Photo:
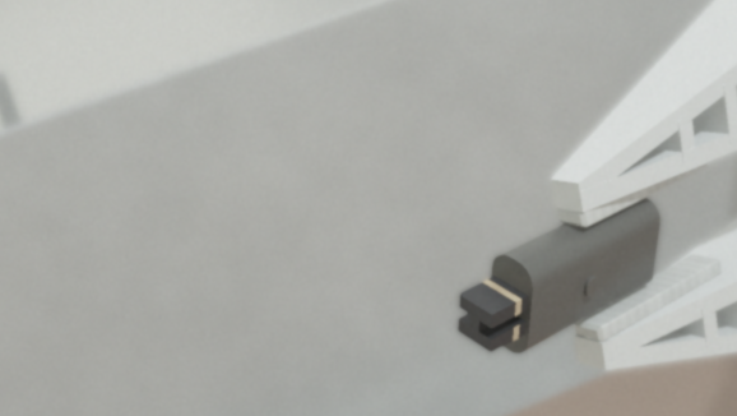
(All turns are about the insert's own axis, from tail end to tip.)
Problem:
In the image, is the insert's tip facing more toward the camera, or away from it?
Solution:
toward

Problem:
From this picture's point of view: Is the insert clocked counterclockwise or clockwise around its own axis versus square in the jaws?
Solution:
clockwise

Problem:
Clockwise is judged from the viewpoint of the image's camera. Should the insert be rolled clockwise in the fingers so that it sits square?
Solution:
no
